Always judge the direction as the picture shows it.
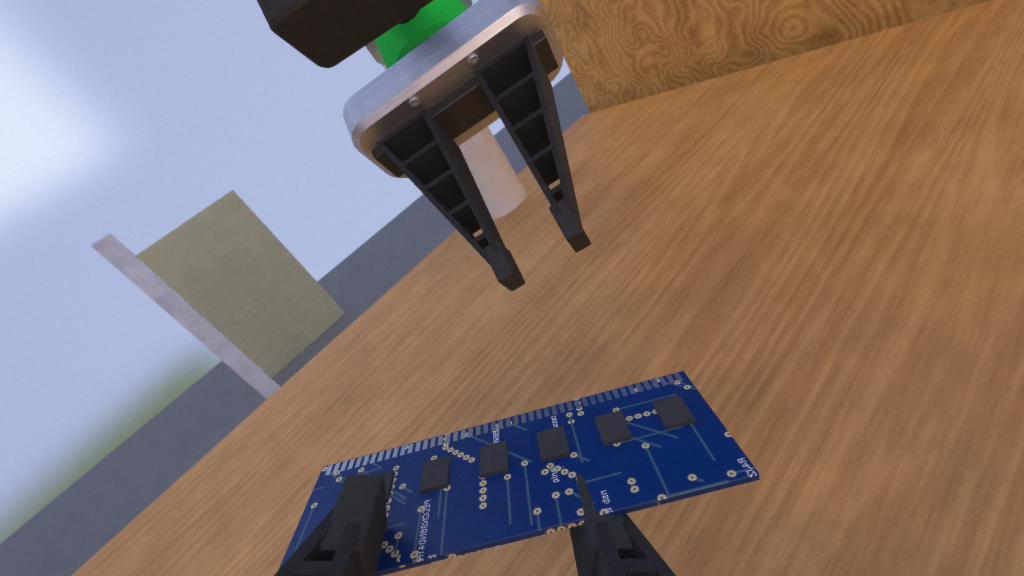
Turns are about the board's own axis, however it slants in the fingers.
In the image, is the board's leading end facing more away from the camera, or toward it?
Away
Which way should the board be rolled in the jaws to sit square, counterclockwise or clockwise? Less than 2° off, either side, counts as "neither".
Clockwise
